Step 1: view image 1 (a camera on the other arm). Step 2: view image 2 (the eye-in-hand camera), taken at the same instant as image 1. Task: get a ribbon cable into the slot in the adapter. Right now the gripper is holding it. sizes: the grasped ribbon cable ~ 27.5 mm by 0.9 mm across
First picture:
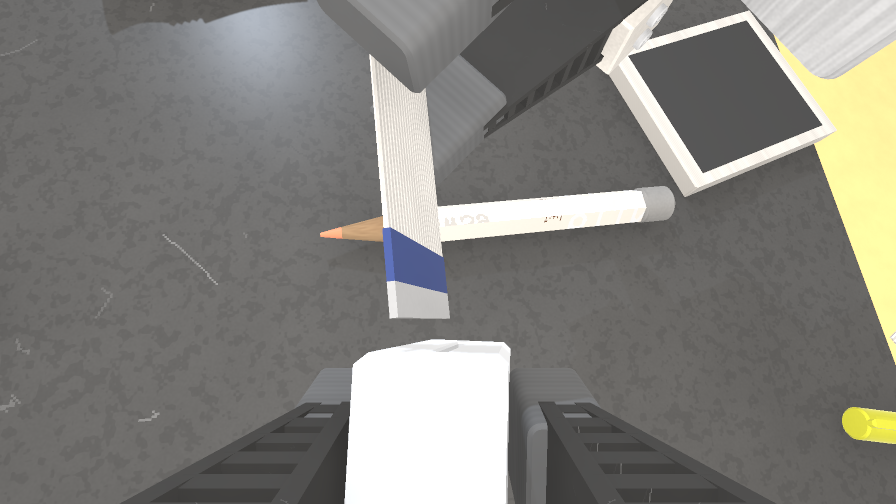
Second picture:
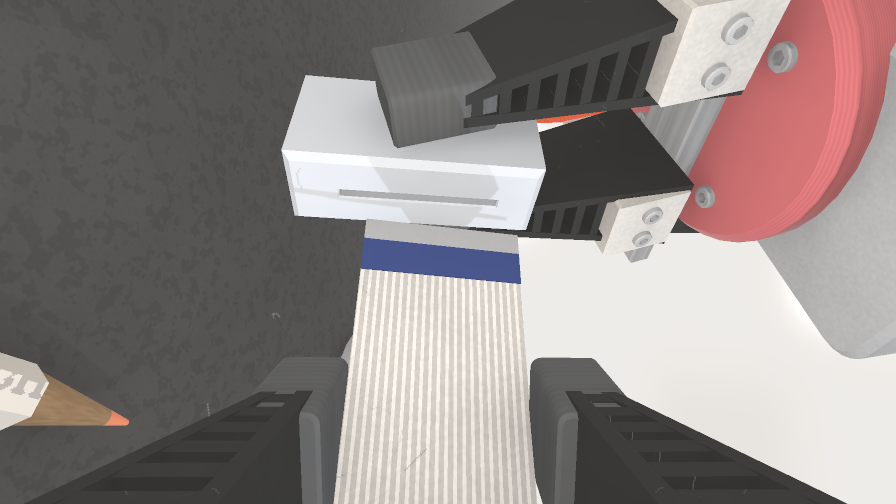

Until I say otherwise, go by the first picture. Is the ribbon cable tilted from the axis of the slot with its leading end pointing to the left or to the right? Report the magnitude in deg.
8 deg right
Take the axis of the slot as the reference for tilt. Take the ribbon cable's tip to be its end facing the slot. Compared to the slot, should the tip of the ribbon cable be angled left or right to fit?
Left.
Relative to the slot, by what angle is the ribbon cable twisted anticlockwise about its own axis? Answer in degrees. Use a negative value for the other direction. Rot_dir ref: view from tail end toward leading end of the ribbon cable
-5
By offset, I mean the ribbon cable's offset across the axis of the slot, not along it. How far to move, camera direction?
4 mm away from the camera.
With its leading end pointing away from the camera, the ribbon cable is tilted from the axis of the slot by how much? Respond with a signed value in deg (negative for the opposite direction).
-1
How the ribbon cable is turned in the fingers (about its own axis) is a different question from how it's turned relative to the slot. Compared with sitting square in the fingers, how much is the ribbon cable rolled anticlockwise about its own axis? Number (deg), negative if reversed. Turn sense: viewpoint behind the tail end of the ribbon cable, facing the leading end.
-9
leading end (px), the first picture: [425, 318]
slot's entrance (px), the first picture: [453, 346]
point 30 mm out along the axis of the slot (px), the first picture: [460, 144]
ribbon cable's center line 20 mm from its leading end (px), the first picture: [412, 176]
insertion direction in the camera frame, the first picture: [-0.04, 0.99, -0.14]
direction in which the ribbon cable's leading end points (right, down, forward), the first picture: [0.10, 0.98, -0.16]
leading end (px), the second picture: [443, 228]
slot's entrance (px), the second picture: [418, 198]
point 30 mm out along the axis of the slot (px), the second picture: [412, 349]
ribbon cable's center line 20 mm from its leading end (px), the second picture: [441, 332]
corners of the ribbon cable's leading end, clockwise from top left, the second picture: [367, 218], [516, 235], [514, 237], [367, 221]
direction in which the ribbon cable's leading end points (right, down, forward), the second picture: [0.01, -0.85, 0.52]
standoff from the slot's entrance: 4 mm
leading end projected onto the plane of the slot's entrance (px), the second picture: [443, 213]
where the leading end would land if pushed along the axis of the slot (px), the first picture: [424, 346]
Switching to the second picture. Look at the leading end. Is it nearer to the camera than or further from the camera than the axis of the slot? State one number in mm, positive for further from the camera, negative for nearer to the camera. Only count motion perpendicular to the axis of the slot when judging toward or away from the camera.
+4
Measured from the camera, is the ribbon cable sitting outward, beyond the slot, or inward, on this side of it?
Outward
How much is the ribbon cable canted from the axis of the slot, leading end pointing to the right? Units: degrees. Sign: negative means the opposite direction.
+1
